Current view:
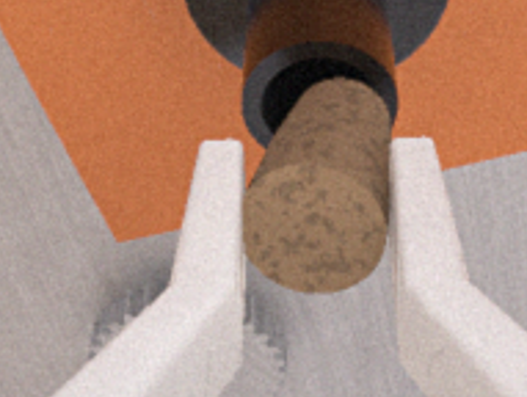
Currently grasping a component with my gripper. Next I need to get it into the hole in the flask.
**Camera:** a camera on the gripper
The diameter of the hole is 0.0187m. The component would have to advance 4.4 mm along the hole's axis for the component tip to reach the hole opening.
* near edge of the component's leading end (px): (342, 79)
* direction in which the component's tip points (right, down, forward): [0.13, -0.44, 0.89]
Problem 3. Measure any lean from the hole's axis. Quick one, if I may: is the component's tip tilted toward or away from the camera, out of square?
Away
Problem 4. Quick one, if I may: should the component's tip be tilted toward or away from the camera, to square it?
Toward
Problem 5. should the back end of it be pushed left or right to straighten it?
right
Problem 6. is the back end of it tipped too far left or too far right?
left
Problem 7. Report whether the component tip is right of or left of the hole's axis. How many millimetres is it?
right, 3 mm
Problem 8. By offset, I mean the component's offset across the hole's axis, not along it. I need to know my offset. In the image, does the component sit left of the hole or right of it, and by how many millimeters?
Right of it, 3 mm
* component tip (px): (342, 123)
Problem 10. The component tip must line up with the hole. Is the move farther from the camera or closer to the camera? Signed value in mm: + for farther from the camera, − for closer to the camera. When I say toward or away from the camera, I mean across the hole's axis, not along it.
0
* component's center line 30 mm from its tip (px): (313, 222)
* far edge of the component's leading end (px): (341, 166)
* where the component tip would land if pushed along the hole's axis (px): (341, 106)
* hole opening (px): (319, 106)
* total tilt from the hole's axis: 15 deg
